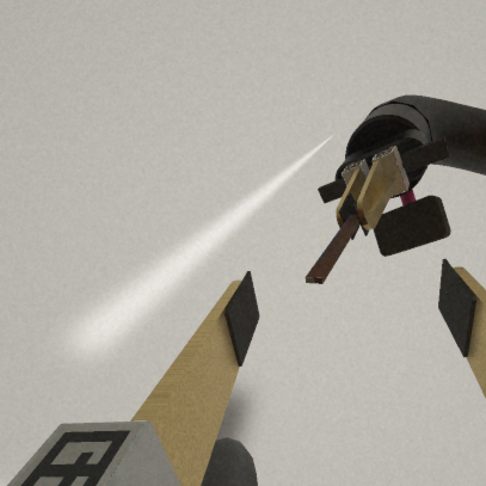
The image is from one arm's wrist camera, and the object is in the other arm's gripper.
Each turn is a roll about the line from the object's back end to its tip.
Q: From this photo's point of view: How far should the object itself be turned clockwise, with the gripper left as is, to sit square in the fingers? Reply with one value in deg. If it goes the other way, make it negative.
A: -19
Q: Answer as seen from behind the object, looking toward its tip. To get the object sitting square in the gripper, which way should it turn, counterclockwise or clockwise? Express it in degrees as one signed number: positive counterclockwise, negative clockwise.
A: -19
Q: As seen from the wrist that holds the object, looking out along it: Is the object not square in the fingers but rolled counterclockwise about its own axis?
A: yes
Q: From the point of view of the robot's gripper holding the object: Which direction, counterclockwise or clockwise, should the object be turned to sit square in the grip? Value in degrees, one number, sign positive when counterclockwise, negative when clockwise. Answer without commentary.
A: -19
